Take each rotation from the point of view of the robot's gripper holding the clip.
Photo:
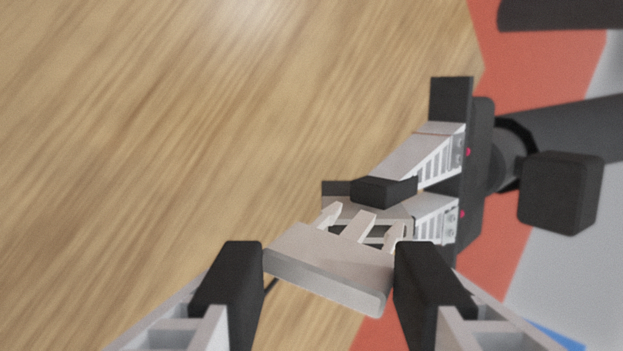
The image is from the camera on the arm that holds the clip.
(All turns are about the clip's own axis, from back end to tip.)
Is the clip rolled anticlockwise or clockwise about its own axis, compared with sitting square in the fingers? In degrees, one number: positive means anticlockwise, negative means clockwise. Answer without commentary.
-11
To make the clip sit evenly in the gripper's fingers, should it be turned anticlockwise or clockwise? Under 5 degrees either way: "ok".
Anticlockwise
